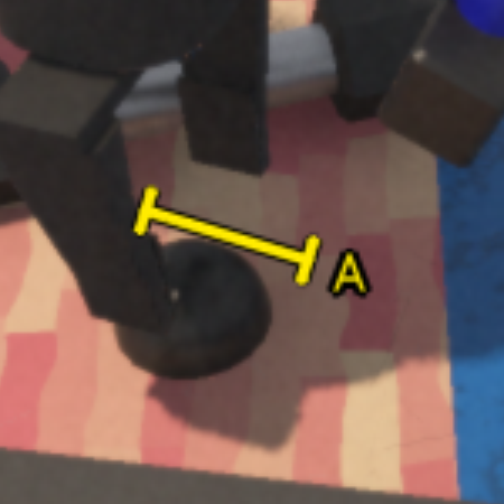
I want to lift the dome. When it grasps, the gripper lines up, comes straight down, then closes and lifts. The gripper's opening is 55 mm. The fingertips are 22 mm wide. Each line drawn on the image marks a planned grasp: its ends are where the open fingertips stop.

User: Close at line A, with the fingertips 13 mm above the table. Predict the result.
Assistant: It slips out as the fingers close.
